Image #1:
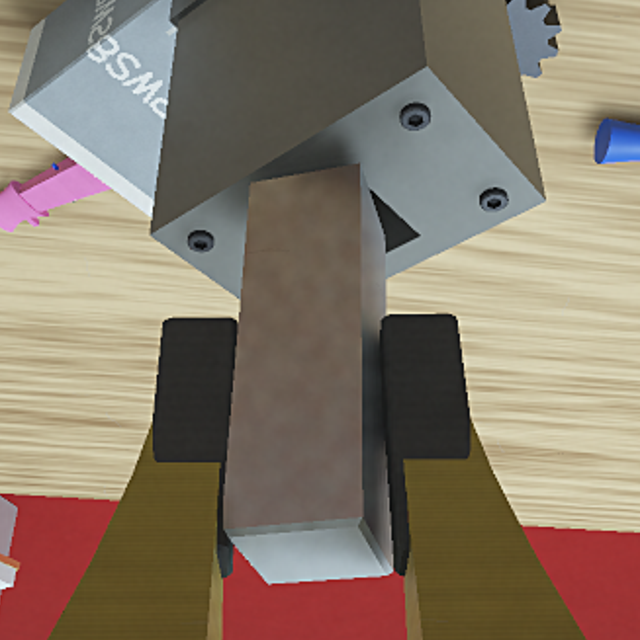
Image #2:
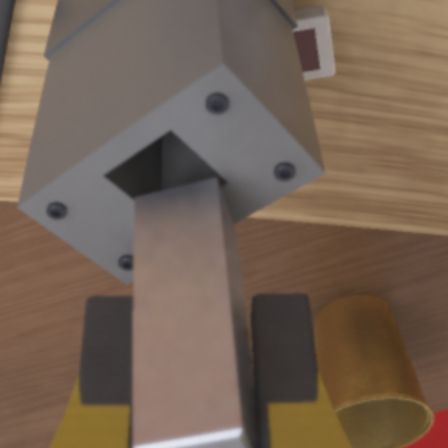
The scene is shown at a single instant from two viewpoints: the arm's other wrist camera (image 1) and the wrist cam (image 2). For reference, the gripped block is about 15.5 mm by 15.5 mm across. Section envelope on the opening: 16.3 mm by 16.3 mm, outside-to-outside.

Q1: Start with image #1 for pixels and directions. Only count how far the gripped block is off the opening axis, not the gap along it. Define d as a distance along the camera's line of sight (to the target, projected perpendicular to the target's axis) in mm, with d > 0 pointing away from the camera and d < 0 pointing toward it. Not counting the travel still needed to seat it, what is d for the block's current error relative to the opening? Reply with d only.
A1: -7
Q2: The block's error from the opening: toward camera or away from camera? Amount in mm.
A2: Toward camera, 7 mm.
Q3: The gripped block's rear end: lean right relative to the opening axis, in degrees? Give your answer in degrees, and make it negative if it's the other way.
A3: -1.6
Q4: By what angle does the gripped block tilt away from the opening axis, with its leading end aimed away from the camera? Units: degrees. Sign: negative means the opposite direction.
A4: -1.4
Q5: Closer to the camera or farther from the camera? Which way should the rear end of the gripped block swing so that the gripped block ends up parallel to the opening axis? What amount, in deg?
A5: closer, 1.4 degrees
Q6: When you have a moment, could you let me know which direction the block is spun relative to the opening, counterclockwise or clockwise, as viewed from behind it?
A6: Clockwise
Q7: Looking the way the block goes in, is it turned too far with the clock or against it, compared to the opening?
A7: With it
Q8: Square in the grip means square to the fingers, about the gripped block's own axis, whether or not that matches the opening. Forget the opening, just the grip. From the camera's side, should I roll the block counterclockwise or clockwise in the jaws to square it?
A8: clockwise
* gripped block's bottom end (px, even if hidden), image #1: [319, 206]
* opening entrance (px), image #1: [344, 230]
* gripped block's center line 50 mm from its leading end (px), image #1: [310, 540]
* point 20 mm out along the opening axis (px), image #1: [347, 339]
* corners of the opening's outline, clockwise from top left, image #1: [267, 225], [355, 175], [421, 235], [334, 279]
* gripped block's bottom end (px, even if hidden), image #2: [187, 214]
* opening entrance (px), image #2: [165, 178]
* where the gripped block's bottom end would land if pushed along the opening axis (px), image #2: [187, 206]
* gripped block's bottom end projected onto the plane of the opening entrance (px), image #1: [319, 196]
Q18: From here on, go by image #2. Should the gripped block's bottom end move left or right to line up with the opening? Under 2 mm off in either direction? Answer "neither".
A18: left
